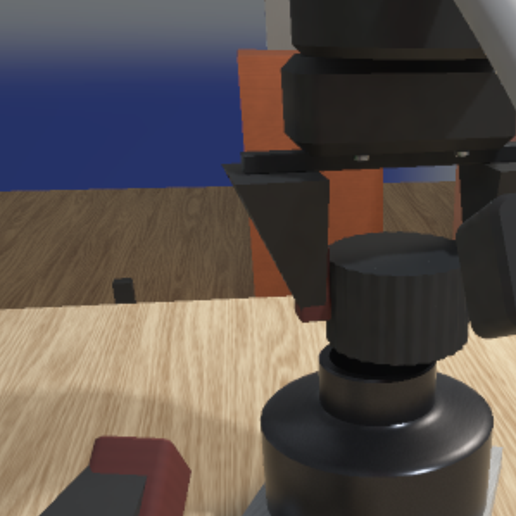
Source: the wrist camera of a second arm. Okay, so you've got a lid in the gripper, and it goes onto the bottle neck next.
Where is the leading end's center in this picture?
[397, 335]

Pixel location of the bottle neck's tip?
[377, 354]

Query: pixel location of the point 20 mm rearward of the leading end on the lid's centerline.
[398, 284]

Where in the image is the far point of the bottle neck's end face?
[378, 332]

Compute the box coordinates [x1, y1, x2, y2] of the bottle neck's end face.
[320, 332, 434, 379]

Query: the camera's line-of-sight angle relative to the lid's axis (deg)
67°

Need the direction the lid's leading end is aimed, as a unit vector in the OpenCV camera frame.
[-0.02, 0.88, 0.47]

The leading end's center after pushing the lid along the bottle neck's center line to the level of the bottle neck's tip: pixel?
[396, 355]

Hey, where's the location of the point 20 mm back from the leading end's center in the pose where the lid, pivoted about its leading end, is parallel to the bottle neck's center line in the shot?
[398, 284]

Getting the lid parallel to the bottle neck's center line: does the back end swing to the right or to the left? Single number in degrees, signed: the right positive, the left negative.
0

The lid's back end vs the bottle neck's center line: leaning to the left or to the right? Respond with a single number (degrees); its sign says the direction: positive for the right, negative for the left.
0
